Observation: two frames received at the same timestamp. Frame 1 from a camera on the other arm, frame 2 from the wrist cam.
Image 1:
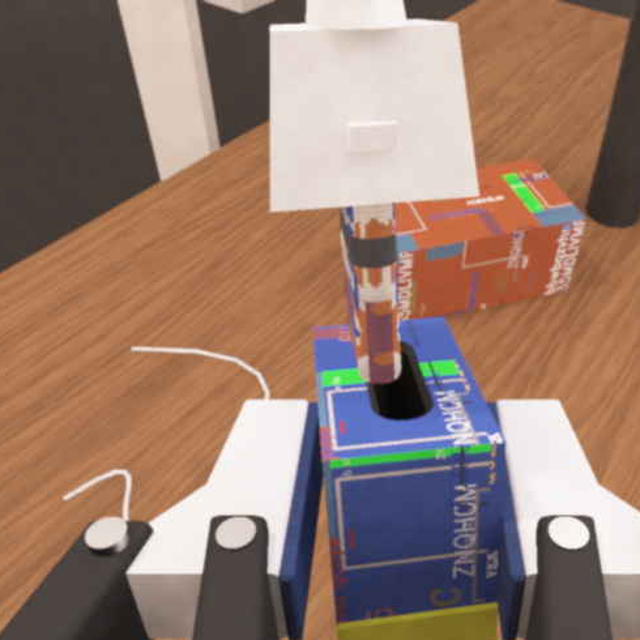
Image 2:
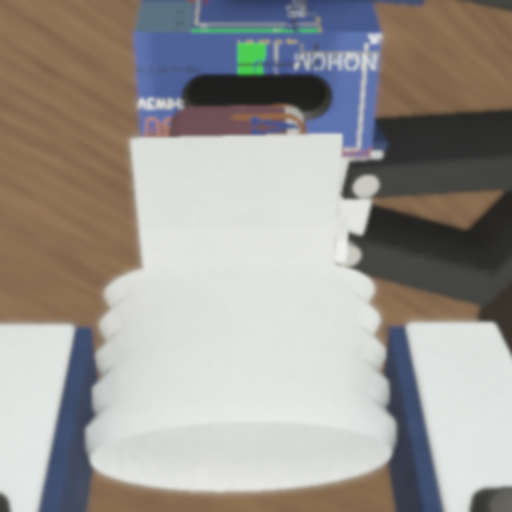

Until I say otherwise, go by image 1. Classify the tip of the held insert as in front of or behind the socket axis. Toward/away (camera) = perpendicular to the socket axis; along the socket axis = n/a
Behind
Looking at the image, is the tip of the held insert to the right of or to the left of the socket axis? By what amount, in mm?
Left, 3 mm
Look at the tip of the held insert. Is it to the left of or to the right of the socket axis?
Left
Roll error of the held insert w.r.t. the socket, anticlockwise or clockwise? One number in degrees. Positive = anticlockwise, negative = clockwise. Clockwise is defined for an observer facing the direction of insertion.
1.2
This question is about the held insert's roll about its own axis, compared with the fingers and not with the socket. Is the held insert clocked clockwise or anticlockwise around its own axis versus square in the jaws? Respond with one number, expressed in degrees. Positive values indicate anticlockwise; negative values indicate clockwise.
1.2
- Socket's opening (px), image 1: [394, 375]
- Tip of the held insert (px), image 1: [372, 349]
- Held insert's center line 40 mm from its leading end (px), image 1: [355, 42]
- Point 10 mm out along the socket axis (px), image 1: [392, 309]
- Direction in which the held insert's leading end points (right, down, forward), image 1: [0.03, 0.90, 0.43]
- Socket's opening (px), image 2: [257, 97]
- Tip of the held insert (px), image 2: [237, 121]
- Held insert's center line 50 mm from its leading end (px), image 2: [239, 337]
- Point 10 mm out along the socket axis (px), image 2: [258, 129]
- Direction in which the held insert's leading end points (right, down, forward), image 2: [-0.02, -0.60, 0.80]
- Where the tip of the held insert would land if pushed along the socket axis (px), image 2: [237, 112]
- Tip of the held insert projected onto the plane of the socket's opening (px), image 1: [373, 367]
